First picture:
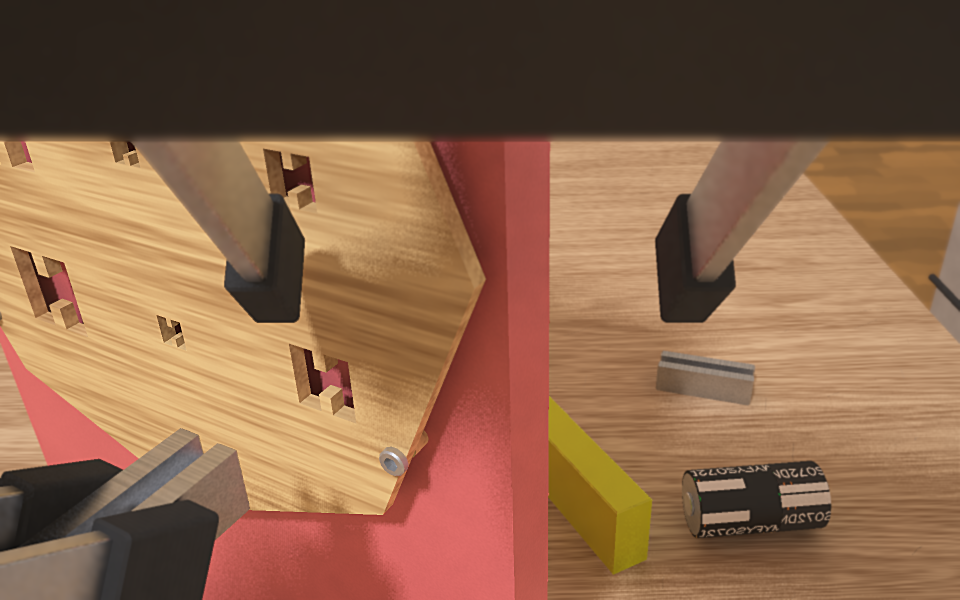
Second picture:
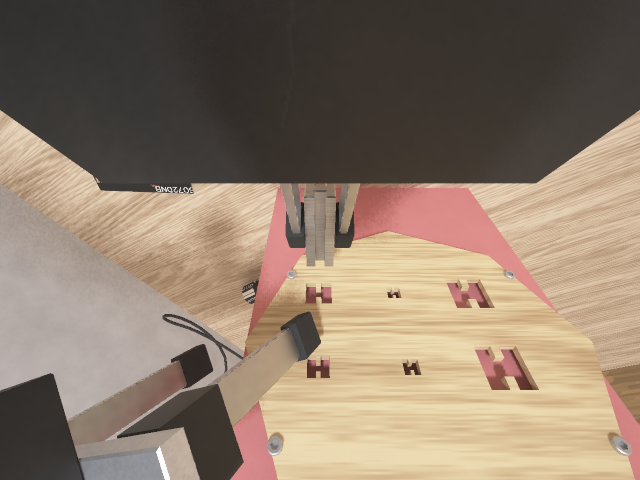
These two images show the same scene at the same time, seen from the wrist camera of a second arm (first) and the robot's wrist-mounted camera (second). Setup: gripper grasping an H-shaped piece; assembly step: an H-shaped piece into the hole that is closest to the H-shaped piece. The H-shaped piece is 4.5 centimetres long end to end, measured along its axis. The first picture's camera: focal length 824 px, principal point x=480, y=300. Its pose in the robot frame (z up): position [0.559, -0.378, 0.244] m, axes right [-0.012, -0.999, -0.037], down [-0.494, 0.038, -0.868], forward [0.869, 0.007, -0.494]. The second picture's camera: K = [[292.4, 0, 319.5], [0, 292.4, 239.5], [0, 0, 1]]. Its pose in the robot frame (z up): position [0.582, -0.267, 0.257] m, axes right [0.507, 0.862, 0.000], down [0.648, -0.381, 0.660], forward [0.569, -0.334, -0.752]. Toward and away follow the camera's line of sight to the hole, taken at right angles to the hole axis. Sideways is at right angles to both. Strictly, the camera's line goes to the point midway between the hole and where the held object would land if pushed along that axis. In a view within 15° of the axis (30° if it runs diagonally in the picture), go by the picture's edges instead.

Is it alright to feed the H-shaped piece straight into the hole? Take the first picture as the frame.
Not yet. Move the H-shaped piece 0.8 mm toward the viewer. Then guide it straight in.
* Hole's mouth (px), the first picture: x=322, y=383
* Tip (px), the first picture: x=217, y=466
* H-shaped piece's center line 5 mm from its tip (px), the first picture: x=198, y=482
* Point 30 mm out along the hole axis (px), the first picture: x=222, y=465
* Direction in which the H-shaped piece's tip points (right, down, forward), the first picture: [0.50, -0.45, 0.74]
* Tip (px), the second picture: x=319, y=257
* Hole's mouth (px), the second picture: x=318, y=292
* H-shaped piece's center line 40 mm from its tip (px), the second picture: x=319, y=197
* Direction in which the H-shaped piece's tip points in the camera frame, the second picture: [0.00, 0.75, 0.66]
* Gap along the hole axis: 30.5 mm
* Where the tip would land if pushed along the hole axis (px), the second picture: x=320, y=292
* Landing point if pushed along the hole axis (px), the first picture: x=319, y=383
